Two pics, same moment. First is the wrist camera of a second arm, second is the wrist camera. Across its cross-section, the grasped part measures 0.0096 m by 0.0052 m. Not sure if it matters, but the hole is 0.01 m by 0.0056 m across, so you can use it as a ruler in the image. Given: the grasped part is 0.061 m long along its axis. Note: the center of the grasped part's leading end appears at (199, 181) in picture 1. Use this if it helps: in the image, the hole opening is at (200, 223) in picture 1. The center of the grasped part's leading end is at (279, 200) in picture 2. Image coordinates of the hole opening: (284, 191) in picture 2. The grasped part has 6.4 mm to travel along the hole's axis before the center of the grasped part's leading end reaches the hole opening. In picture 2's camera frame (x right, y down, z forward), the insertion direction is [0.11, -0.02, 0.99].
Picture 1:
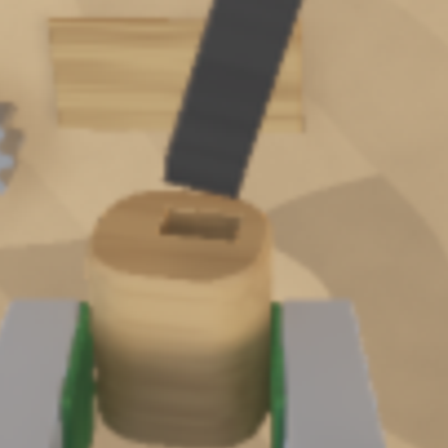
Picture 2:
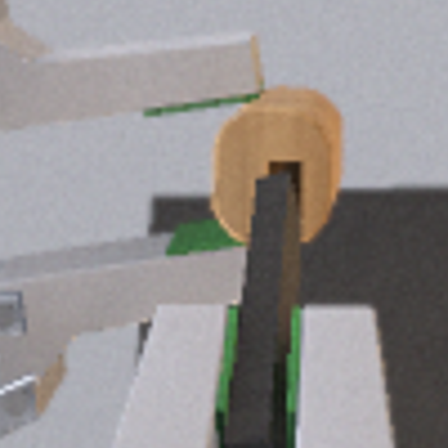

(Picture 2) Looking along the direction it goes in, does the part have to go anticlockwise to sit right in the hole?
No

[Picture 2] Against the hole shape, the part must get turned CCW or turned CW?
CW
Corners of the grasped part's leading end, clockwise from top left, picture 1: (162, 162), (235, 178), (236, 201), (162, 184)

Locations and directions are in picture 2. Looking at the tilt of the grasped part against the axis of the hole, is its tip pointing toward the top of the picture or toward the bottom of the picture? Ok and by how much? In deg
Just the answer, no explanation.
Up, 16°

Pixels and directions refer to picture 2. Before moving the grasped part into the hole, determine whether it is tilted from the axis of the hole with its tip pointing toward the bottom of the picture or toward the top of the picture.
Up

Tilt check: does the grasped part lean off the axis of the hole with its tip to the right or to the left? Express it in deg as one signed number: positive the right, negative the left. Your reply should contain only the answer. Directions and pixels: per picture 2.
-4

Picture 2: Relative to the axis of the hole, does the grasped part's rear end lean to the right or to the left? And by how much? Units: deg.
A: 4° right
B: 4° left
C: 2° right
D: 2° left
A
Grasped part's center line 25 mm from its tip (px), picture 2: (271, 290)
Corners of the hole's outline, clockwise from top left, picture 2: (268, 160), (302, 162), (301, 222), (267, 221)
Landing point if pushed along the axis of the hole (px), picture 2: (284, 191)
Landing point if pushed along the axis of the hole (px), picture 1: (200, 224)
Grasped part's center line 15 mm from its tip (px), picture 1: (232, 78)
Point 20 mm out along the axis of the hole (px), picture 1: (196, 86)
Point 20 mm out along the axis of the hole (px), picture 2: (267, 221)

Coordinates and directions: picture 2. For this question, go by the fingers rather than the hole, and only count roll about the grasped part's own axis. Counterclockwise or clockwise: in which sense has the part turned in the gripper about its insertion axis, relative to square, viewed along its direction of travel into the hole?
Counterclockwise

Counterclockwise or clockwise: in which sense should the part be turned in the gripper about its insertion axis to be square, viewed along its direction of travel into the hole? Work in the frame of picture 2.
Clockwise
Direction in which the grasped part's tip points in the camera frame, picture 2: [0.02, -0.30, 0.95]
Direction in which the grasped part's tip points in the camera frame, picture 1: [-0.28, 0.90, 0.33]
